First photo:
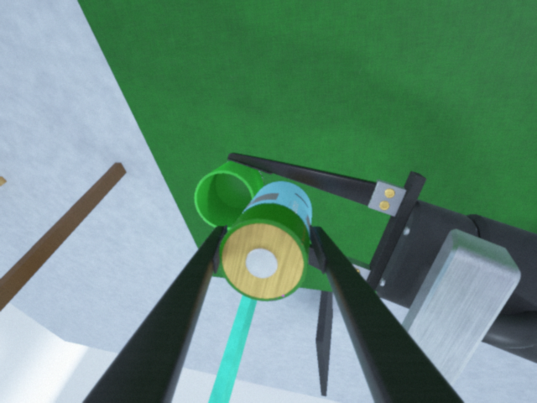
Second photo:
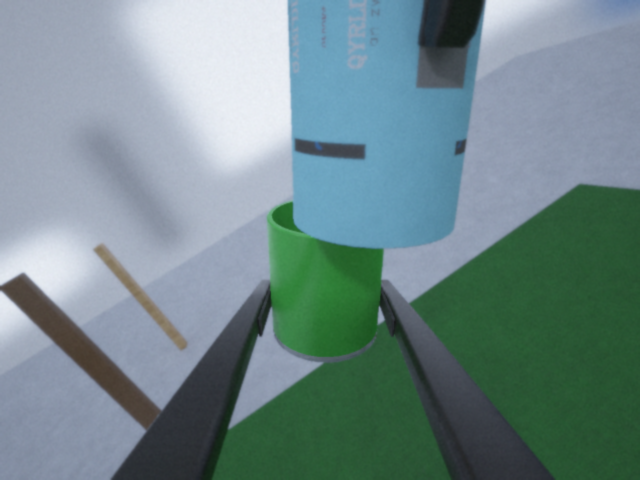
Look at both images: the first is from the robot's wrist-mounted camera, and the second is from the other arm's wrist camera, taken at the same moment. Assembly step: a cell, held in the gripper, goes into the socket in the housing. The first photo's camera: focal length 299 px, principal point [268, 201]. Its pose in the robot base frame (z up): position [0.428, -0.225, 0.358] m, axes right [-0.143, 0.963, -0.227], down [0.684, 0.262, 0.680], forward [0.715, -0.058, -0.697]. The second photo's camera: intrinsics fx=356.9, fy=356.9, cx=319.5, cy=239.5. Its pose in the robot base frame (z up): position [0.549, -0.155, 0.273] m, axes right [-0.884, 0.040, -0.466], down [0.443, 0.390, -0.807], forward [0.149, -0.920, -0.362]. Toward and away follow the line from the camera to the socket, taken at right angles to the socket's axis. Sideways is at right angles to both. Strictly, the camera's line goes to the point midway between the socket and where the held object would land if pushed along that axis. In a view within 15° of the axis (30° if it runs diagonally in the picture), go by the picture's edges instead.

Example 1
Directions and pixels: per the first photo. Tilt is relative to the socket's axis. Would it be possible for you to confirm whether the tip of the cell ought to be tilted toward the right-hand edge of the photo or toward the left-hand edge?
It ought to be tilted toward the left-hand edge.
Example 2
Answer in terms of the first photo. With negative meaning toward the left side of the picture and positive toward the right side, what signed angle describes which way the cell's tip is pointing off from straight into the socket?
+2°
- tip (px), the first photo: [281, 210]
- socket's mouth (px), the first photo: [224, 201]
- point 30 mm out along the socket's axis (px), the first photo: [208, 217]
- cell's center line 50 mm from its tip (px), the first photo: [266, 249]
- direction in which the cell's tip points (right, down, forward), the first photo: [0.16, -0.28, 0.95]
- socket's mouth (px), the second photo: [326, 213]
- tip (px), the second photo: [371, 219]
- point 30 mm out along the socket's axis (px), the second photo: [328, 112]
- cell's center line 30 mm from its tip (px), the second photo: [380, 61]
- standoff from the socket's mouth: 11.0 mm
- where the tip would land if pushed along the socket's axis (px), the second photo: [368, 265]
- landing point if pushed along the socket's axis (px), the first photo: [283, 204]
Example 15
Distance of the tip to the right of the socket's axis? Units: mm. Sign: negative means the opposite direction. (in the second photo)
+11.4
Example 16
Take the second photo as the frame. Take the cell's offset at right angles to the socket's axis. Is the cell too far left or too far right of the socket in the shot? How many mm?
Right, 11.4 mm
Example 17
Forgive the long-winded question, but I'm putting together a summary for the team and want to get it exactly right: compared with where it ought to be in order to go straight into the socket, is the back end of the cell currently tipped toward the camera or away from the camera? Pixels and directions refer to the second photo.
Away
